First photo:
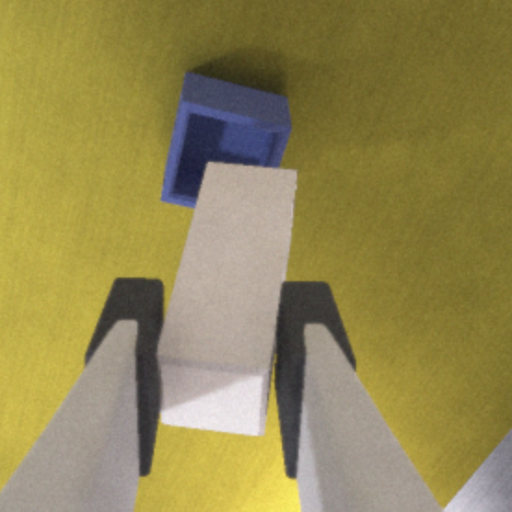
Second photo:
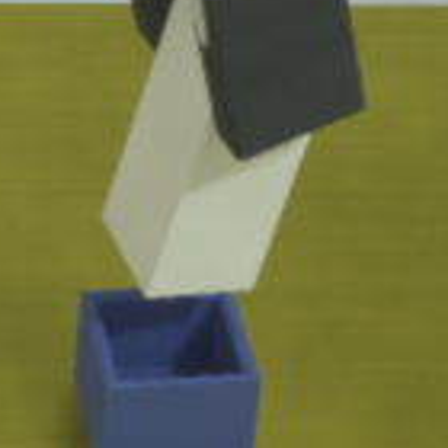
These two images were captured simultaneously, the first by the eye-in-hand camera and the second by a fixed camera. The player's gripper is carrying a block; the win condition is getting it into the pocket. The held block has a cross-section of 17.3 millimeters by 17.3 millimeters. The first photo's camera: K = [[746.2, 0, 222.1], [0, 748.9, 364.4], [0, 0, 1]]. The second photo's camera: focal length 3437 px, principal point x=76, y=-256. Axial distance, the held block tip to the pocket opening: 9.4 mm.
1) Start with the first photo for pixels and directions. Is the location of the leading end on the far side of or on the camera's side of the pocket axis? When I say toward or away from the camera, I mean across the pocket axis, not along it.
Far side

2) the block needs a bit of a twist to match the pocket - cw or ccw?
cw

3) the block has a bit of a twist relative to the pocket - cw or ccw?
ccw

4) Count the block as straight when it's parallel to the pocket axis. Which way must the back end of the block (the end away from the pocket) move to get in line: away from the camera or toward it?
Toward it

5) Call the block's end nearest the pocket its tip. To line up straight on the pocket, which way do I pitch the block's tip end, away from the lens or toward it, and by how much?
Away from the lens, 8°

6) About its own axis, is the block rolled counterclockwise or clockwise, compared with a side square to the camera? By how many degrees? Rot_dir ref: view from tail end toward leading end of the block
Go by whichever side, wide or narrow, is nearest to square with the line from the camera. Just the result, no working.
Counterclockwise, 7 degrees
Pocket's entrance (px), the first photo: x=223, y=165
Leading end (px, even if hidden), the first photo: x=251, y=199
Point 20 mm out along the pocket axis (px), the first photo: x=223, y=214
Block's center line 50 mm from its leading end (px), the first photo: x=212, y=394
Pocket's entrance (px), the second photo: x=169, y=334
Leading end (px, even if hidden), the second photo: x=174, y=257
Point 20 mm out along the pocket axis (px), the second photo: x=179, y=222
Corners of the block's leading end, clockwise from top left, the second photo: x=107, y=224, x=201, y=218, x=242, y=289, x=147, y=297
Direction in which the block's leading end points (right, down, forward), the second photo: [-0.25, 0.82, 0.52]
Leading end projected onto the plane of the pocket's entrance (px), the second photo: x=170, y=308
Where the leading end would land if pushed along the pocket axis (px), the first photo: x=250, y=177

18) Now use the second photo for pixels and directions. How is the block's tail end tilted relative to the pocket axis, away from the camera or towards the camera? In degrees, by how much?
Towards, 3 degrees

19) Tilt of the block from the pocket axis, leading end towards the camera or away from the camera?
Away
